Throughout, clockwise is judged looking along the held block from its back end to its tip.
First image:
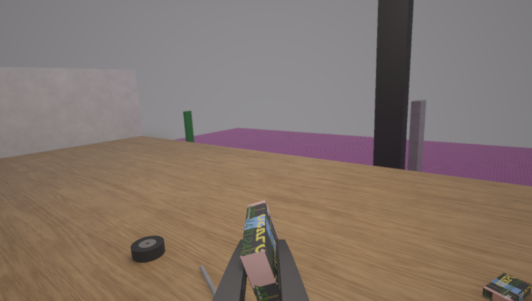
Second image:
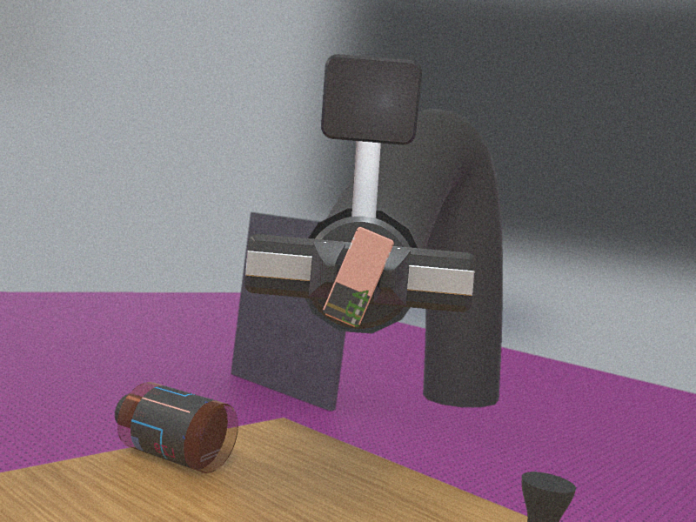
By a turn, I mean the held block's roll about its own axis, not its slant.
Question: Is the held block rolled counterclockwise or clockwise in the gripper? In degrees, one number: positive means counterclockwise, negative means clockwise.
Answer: 18
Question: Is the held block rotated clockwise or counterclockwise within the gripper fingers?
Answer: counterclockwise
